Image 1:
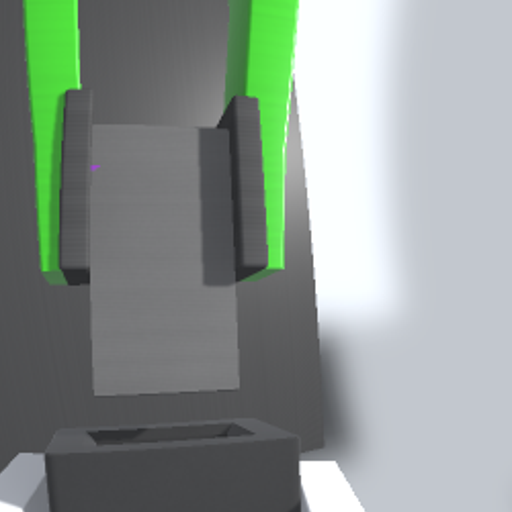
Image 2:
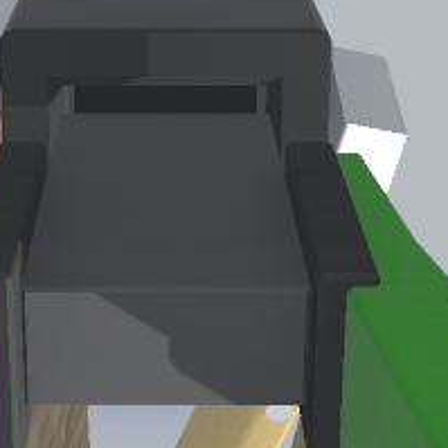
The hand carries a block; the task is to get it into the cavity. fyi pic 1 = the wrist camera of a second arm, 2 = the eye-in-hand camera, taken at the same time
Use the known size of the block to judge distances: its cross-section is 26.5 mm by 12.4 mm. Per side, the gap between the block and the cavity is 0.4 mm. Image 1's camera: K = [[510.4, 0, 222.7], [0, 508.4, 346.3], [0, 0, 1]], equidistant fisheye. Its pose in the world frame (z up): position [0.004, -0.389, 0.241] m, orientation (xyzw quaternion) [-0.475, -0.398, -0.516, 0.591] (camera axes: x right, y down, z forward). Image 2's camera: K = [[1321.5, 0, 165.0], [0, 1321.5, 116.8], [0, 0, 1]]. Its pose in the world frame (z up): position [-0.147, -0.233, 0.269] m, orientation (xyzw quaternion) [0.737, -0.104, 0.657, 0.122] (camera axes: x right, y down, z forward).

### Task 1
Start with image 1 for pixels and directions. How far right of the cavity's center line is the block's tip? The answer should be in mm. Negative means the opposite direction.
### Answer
0

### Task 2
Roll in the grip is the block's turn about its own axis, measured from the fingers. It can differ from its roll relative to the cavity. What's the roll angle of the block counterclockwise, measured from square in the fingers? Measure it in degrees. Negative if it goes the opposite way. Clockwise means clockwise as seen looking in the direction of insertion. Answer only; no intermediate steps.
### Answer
0

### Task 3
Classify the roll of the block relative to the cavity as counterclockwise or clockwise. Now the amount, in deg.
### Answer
0 degrees

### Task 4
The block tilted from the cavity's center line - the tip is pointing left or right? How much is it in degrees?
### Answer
0 degrees

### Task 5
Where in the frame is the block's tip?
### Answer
(163, 392)

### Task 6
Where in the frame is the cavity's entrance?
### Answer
(165, 433)

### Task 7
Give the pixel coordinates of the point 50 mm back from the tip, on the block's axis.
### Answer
(157, 143)

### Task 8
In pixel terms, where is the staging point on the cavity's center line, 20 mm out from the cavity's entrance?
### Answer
(161, 330)

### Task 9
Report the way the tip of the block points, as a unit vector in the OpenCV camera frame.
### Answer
[0.04, 1.00, -0.01]

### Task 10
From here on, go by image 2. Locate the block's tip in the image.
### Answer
(165, 157)

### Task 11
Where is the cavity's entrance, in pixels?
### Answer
(165, 136)

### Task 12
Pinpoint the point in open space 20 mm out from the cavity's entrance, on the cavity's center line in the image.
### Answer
(165, 191)

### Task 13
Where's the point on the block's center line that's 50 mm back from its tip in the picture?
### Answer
(165, 341)

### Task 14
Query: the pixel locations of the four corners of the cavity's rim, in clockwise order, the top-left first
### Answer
(63, 90), (267, 90), (265, 182), (65, 182)

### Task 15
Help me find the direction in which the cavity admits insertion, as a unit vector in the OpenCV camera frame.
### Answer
[0.00, -0.32, 0.95]

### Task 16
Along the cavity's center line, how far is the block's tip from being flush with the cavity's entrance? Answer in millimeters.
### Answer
8 mm

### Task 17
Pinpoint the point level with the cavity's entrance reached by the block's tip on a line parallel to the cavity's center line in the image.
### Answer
(165, 136)

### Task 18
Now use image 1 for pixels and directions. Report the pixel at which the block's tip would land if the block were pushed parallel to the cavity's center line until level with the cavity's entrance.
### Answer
(165, 433)
